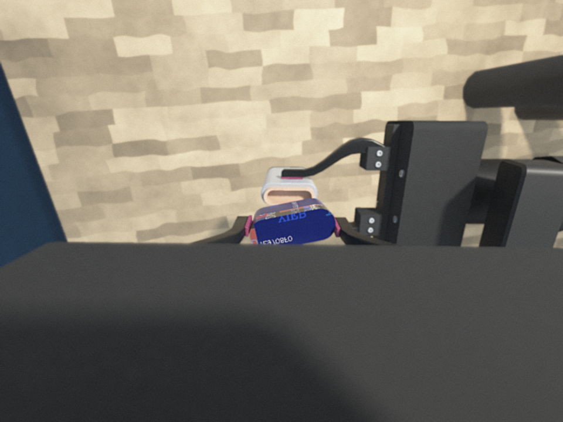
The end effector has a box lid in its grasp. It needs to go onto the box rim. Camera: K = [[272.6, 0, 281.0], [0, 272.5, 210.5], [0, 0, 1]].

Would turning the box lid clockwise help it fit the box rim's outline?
Yes.
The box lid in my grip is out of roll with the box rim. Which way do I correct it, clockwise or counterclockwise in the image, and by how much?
Clockwise, by 11°.
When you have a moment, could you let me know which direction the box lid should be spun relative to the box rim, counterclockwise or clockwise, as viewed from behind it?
Clockwise
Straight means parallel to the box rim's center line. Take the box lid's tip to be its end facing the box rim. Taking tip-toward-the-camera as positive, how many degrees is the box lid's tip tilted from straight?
-5 degrees
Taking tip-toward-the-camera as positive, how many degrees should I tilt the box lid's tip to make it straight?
5 degrees
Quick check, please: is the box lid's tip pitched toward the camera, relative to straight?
No
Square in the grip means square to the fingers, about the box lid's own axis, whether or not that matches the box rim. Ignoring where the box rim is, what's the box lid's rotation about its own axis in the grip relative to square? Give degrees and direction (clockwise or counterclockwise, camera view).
12° counterclockwise
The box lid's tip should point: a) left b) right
b
